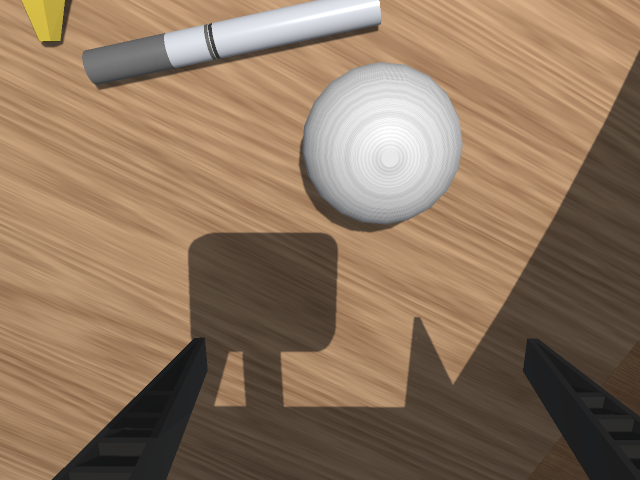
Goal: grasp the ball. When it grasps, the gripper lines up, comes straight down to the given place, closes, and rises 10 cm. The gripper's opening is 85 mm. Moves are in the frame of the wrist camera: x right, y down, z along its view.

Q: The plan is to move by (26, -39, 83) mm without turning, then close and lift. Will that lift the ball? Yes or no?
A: No

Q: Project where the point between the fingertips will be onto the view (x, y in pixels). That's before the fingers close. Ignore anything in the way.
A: (408, 219)

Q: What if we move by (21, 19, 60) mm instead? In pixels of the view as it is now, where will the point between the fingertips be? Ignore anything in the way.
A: (407, 369)

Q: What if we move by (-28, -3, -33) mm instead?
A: (243, 374)
